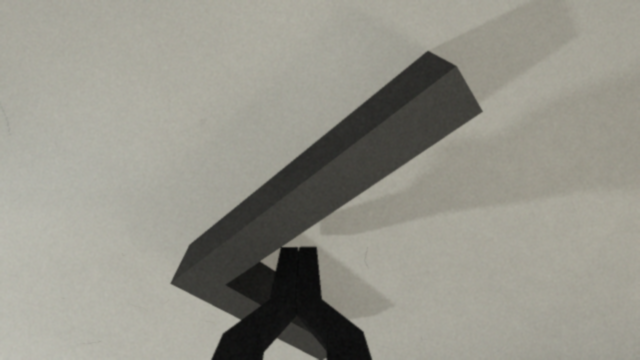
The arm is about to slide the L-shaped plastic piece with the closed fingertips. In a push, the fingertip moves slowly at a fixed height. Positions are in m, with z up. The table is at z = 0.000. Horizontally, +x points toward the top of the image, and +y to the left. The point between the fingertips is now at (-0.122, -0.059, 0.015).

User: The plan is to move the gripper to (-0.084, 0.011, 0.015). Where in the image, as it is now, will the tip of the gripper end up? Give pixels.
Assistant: (143, 202)

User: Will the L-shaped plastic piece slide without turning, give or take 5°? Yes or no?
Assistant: Yes
